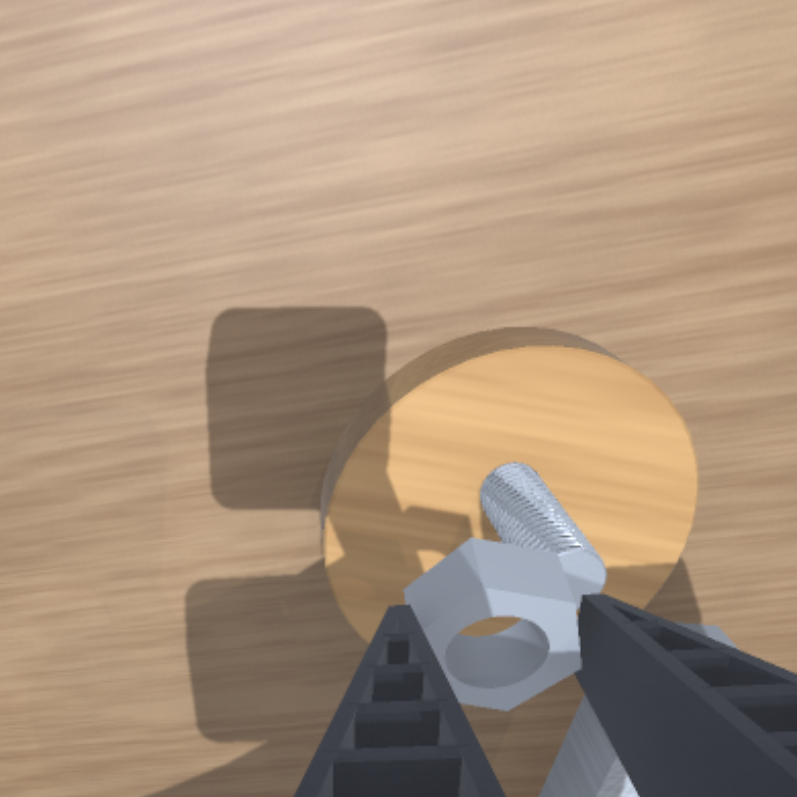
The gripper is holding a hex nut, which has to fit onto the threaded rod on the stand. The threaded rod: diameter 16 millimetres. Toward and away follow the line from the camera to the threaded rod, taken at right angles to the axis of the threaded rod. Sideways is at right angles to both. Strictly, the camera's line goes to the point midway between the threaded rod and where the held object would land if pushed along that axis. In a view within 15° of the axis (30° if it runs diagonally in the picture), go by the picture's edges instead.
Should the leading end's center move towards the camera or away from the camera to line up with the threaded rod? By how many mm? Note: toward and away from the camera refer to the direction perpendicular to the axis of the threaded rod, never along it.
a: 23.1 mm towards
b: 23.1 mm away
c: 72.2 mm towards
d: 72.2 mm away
b
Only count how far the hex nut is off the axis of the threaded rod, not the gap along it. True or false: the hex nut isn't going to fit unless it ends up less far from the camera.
False
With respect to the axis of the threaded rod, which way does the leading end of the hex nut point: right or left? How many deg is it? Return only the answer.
Right, 7.0°
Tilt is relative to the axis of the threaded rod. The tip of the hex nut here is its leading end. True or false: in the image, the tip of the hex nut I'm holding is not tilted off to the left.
True
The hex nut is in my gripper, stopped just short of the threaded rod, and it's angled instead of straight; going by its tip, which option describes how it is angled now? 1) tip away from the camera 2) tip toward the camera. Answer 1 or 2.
2
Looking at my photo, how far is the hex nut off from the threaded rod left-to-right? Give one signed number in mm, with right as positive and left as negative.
-15.1 mm
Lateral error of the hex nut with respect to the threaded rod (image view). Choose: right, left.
Left
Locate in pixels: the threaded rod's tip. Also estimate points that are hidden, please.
(568,583)
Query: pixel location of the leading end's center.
(484,601)
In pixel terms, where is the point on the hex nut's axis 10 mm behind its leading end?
(492,639)
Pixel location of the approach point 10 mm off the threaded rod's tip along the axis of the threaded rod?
(584,606)
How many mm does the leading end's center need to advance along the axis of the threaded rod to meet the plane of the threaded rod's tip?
27.0 mm
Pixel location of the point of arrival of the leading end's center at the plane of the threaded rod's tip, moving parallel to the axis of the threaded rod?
(455,536)
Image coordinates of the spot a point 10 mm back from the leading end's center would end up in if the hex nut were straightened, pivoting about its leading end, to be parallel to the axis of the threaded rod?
(496,631)
